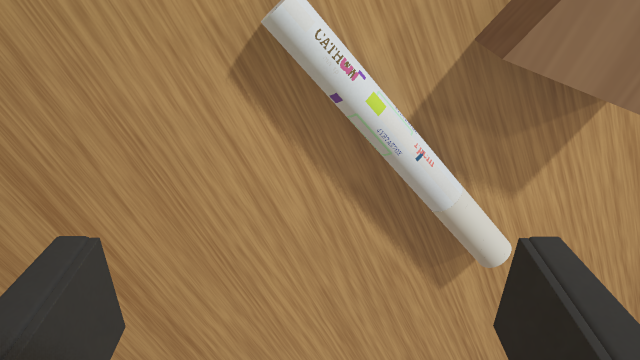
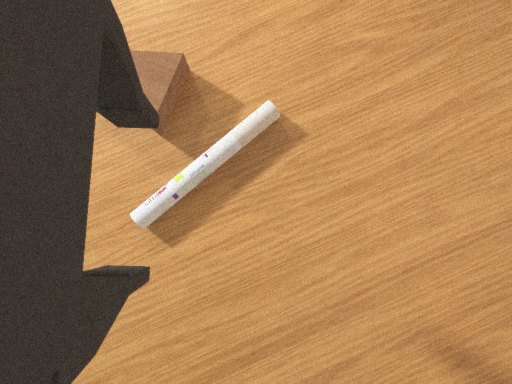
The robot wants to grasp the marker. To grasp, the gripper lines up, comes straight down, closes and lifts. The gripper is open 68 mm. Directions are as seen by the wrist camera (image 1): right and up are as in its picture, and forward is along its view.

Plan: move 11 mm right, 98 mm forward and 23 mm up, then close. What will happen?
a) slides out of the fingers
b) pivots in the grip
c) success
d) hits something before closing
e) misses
d

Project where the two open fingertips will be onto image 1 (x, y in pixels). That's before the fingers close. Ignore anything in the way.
(256, 167) and (428, 168)

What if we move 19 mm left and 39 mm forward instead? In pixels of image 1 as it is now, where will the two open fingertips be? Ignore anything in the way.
(111, 249) and (371, 249)
